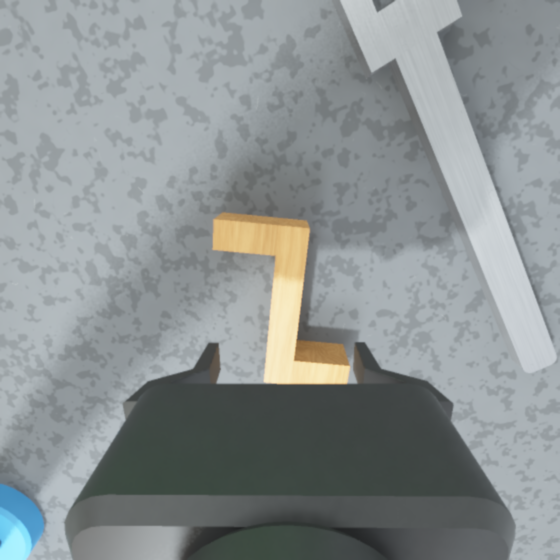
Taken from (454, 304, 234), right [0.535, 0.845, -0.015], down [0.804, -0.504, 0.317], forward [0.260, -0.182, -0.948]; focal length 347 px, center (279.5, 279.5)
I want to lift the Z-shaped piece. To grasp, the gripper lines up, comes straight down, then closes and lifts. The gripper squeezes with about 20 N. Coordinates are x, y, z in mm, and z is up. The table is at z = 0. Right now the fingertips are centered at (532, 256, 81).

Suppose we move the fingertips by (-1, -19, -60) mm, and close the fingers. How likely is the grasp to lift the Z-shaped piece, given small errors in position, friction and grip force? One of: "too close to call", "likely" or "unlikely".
likely

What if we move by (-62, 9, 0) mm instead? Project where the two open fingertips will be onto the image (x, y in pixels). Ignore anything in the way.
(156, 245) and (304, 244)

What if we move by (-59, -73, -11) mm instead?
(46, 325) and (172, 325)

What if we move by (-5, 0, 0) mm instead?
(213, 348) and (348, 348)

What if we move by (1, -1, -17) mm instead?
(224, 342) and (346, 342)

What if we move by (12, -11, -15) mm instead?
(221, 367) and (341, 367)

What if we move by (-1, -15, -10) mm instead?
(199, 359) and (324, 358)

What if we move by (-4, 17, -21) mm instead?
(247, 316) and (370, 316)
